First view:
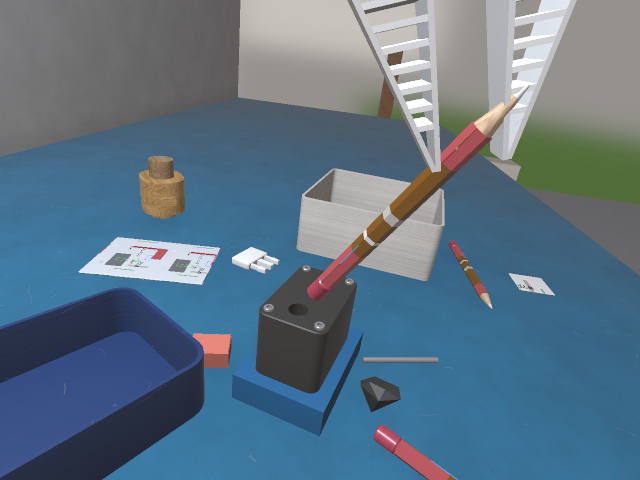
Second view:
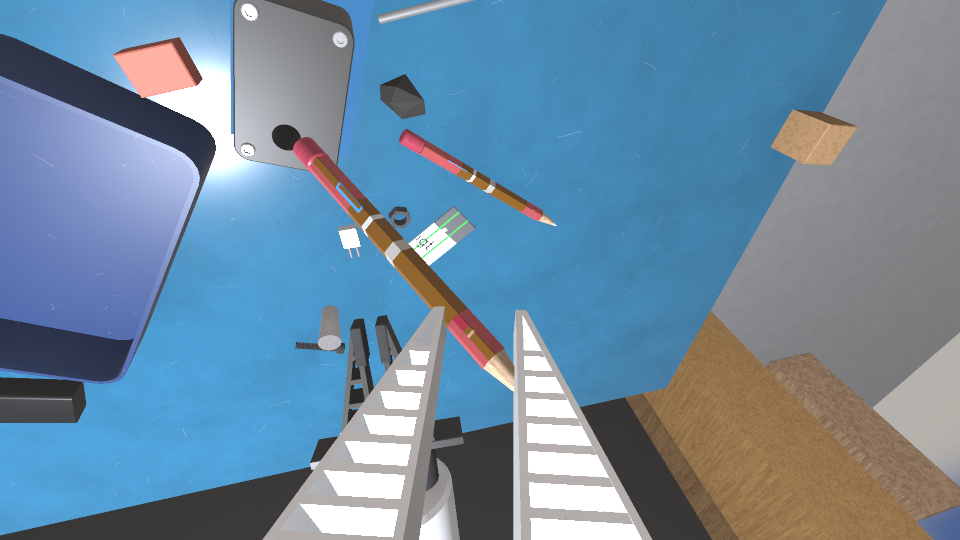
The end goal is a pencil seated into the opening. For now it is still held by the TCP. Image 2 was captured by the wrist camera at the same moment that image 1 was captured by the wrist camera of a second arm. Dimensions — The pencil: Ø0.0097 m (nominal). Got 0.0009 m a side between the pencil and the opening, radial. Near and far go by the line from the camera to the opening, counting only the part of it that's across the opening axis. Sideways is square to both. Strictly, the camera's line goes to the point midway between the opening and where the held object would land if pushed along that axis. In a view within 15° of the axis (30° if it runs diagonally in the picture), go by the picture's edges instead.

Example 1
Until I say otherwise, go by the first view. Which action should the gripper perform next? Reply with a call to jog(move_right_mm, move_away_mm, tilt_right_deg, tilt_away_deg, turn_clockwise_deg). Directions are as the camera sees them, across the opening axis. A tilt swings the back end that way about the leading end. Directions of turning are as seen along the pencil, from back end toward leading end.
jog(-7.6, 0.0, -26, 18, 0)
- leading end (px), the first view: x=313, y=294
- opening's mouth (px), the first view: x=298, y=309
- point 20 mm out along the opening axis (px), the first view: x=301, y=279
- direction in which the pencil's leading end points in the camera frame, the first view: [-0.53, 0.59, 0.60]
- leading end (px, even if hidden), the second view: x=303, y=146
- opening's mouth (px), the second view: x=286, y=137
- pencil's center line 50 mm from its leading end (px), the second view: x=370, y=221
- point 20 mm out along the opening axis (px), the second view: x=282, y=157
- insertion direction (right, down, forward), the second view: [-0.26, -0.62, 0.74]
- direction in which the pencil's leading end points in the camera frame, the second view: [-0.65, -0.66, 0.37]
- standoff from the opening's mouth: 11.5 mm
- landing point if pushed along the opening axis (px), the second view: x=305, y=135
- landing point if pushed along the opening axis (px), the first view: x=311, y=311
